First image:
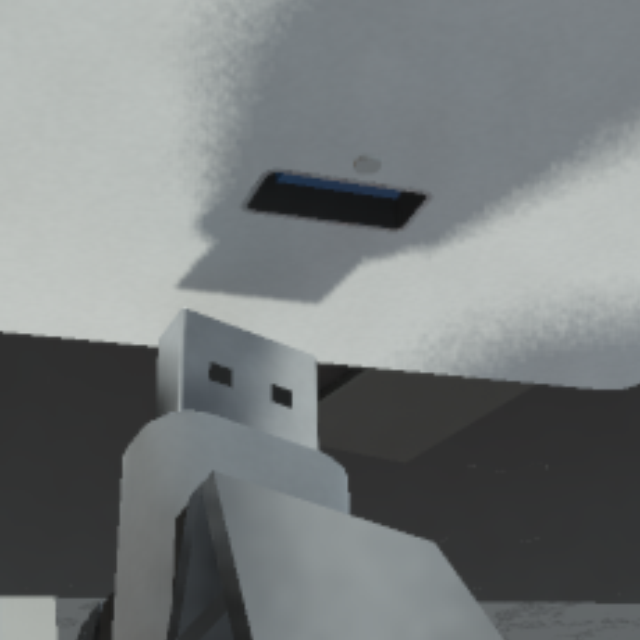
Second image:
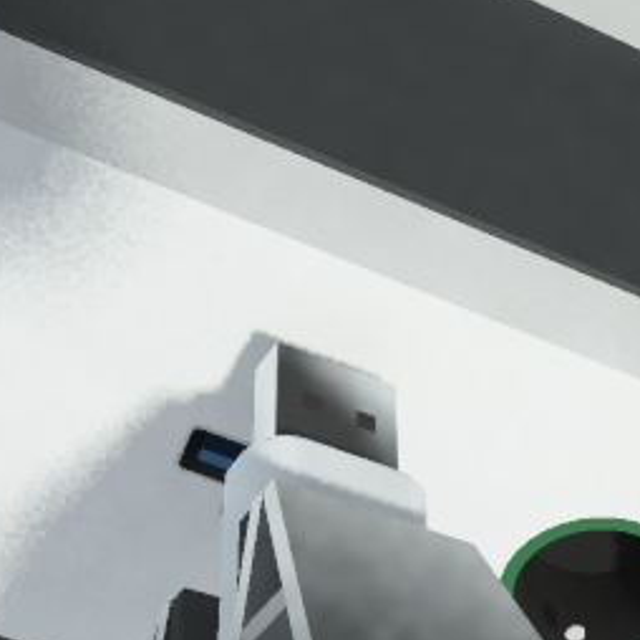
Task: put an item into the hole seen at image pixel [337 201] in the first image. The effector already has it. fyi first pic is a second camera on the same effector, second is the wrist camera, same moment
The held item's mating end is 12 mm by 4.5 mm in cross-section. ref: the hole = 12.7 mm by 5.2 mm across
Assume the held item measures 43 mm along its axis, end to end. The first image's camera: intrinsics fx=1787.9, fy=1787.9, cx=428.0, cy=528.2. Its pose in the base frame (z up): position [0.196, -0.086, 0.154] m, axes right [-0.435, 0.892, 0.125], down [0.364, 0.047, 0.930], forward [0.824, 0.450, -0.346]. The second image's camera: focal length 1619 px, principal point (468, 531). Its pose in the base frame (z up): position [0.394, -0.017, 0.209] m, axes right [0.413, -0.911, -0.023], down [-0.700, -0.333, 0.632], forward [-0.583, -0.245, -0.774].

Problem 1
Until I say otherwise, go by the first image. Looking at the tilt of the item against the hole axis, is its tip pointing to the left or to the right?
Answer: Right

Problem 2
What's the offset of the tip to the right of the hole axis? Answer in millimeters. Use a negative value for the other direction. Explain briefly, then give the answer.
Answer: Tip at (238, 346), hole at (337, 201)
Gap along the axis ≈ 4.2 mm
Pushed straight in, it lands at (233, 299)
Its miss has a component of 113.6 px to the left
Scale that way ≈ 13.0 px/mm
Offset = 113.6 / 13.0 = 8.7 mm
So: -8.7

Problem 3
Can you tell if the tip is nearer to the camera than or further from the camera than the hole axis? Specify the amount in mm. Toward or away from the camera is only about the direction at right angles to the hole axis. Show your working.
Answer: The first image: tip at (238, 346), hole at (337, 201)
The second image: tip at (326, 376), hole at (248, 469)
Let g be the gap along the axis, d the offset away from the first image's camera, and s the offset to the right in the first image
s ≈ -8.7 mm
In the first image it looks 10.4 mm out along the axis: 0.86 g + 0.51 d + 0.02 s = 10.4
In the second image it looks -9.4 mm out along the axis: 0.62 g - 0.76 d + 0.2 s = -9.4
Solving: g = 4.3 mm, d = 13.6 mm
So: Further, 13.6 mm

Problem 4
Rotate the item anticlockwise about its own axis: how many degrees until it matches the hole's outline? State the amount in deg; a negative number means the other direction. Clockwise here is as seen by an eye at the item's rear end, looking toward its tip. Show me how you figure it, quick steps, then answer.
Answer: Across its tip, its midline runs from (169, 321) to (304, 370)
Matched to the hole, that would run from (165, 328) to (308, 364)
So it's rolled about 8° clockwise
So: +8

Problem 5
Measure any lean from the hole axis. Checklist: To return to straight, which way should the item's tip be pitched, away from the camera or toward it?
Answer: The tip should be pitched 15° toward the camera.

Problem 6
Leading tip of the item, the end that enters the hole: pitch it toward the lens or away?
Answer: Toward the lens
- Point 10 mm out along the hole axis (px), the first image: (352, 322)
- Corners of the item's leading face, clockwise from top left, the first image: (182, 304), (317, 354), (290, 386), (157, 338)
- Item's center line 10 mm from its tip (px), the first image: (237, 445)
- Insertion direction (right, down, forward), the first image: [-0.13, -0.93, 0.35]
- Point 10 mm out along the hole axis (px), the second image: (234, 535)
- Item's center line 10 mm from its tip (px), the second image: (326, 465)
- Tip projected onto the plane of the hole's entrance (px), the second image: (330, 350)
